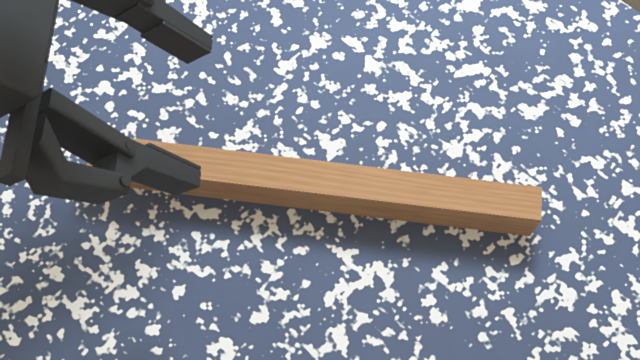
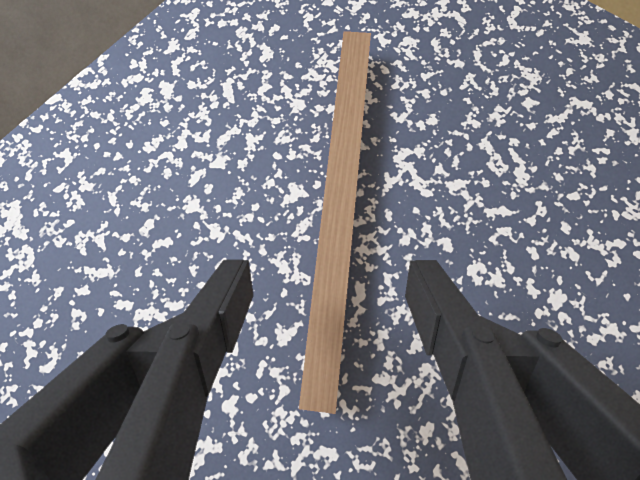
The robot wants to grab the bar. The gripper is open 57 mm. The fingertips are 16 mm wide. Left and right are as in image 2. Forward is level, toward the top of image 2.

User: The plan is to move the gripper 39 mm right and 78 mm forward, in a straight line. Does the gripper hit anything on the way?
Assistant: No.
